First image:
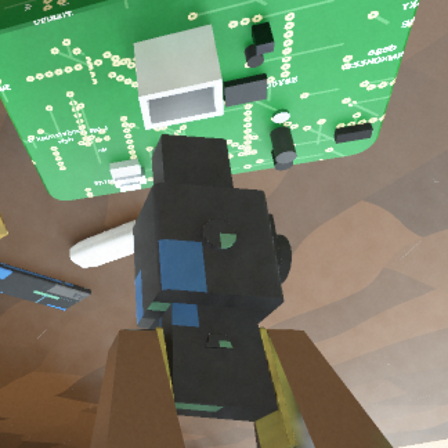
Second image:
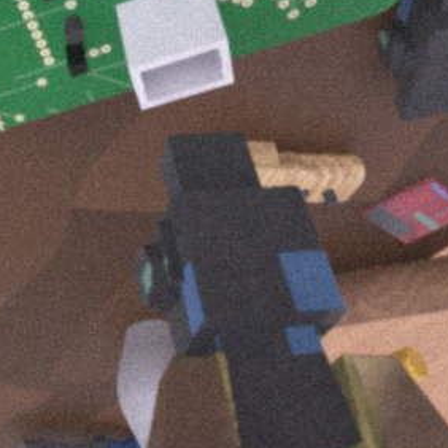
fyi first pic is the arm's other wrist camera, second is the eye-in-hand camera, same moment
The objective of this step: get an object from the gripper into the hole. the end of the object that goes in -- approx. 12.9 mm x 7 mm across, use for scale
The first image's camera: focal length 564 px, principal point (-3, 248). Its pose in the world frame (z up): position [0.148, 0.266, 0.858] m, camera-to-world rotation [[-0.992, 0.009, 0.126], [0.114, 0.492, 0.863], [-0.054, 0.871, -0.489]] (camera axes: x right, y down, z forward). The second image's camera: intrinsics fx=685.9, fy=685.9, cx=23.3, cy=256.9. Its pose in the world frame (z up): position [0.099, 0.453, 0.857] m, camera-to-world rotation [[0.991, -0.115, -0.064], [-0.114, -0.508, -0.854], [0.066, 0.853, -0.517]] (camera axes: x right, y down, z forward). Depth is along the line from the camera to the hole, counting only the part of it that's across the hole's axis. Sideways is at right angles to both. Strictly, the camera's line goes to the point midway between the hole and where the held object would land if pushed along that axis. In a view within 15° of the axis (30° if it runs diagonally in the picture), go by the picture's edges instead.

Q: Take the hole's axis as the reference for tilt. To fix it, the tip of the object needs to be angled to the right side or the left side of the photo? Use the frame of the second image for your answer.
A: It needs to be angled to the right side.
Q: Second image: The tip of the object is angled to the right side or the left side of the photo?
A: It is angled to the left side.
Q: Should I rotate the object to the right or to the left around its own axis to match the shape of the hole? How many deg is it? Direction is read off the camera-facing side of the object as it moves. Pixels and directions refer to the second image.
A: Left, 22°
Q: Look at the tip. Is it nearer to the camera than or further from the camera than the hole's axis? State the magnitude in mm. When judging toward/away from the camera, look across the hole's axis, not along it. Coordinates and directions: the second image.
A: Further, 3.0 mm
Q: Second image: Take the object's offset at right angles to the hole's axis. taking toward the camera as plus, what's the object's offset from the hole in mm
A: -3.0 mm
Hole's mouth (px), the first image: (181, 106)
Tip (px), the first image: (187, 146)
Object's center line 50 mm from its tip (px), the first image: (213, 392)
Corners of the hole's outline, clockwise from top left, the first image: (146, 100), (214, 85), (216, 111), (151, 124)
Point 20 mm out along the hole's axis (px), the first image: (192, 180)
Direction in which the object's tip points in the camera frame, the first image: [0.08, -0.87, 0.48]
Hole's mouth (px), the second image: (182, 76)
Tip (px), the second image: (199, 146)
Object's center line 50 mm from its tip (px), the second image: (284, 433)
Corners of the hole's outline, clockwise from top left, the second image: (138, 72), (219, 47), (224, 79), (148, 102)
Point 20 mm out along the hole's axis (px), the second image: (205, 164)
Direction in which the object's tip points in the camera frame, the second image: [-0.09, -0.85, 0.52]
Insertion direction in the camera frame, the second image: [-0.07, -0.85, 0.52]
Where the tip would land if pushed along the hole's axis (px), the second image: (184, 87)
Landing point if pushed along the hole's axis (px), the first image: (180, 96)
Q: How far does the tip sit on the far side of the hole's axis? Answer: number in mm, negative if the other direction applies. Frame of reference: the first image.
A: -3.0
